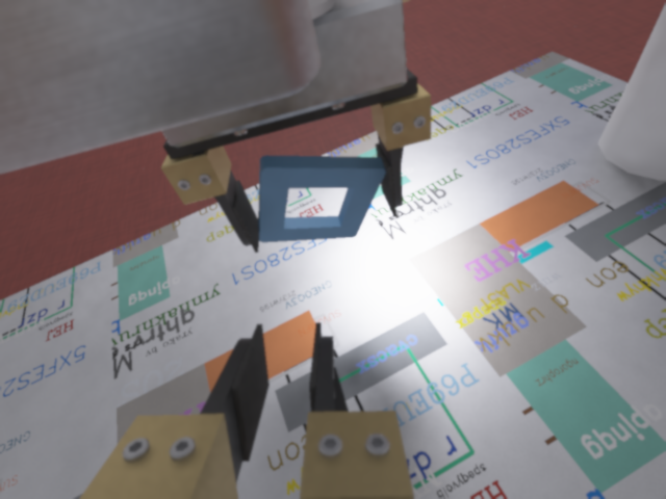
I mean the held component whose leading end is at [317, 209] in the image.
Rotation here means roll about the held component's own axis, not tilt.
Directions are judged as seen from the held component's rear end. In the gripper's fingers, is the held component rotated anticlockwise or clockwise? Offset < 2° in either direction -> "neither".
anticlockwise
